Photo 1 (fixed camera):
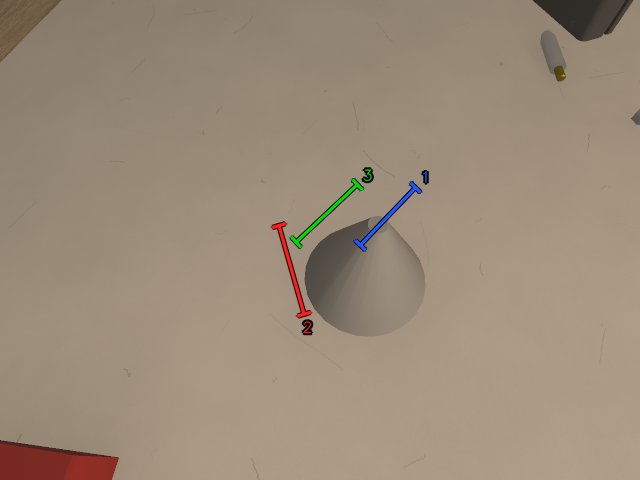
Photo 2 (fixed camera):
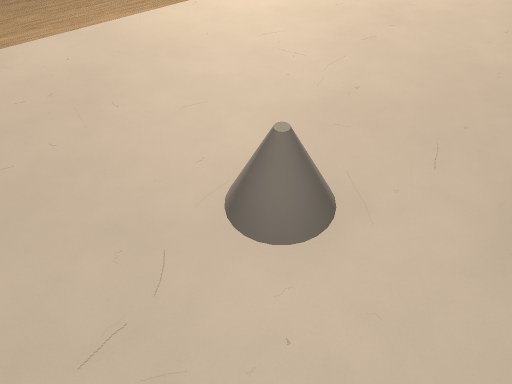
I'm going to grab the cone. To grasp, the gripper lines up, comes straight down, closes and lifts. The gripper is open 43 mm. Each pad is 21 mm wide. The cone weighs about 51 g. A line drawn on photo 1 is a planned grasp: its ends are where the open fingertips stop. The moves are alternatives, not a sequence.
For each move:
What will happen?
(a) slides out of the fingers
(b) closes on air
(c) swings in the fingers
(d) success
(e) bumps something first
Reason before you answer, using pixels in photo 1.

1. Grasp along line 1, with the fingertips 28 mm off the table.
Open fingertips: [360, 245] and [415, 187]
Way in: a finger hits the cone at [367, 223].
Answer: e

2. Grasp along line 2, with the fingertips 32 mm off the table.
Open fingertips: [278, 225] and [304, 314]
Way in: clear.
Between the pads: nothing. They close 13 mm to the side of it.
Answer: b
